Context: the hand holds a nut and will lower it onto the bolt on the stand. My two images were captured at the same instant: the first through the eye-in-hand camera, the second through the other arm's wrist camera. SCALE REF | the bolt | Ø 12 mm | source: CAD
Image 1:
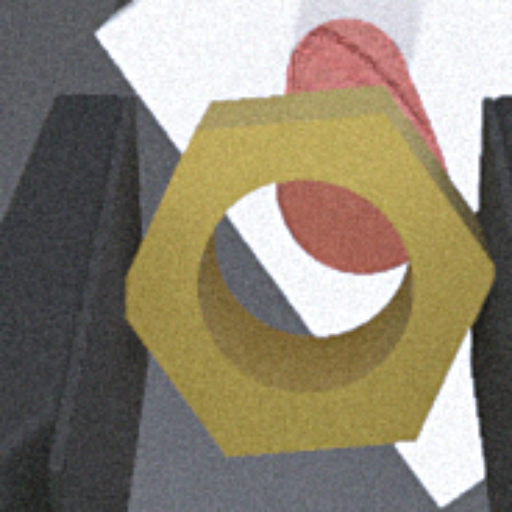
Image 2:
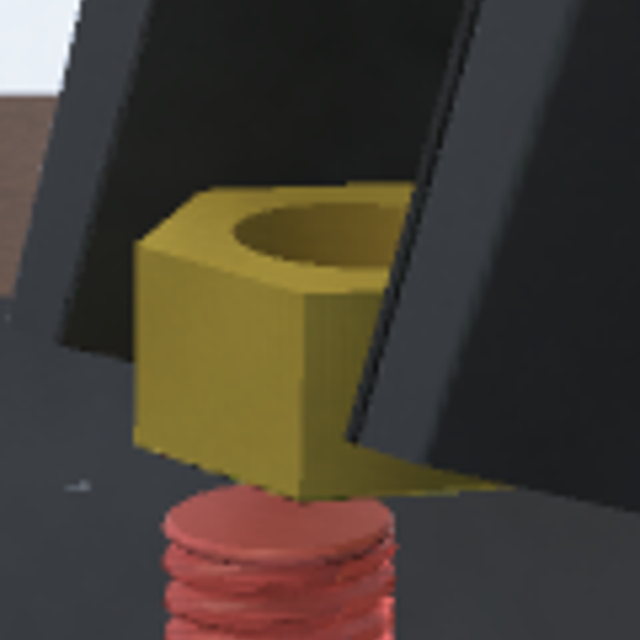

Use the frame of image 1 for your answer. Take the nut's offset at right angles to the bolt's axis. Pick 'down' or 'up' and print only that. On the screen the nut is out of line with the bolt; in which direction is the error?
down
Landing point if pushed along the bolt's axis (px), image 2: (355, 523)
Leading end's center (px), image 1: (312, 240)
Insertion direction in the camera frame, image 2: [-0.03, 0.96, 0.27]
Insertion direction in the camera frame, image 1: [0.00, -0.06, 1.00]
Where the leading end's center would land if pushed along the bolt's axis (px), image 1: (311, 221)
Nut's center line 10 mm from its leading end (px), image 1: (305, 285)
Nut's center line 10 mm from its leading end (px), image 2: (361, 238)
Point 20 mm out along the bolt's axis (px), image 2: (278, 123)
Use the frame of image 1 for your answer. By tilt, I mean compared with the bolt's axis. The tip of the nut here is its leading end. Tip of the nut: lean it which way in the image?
Left
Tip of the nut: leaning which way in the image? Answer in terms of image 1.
Right
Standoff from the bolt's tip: 4.6 mm
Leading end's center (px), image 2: (355, 434)
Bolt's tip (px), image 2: (279, 515)
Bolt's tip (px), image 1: (363, 192)
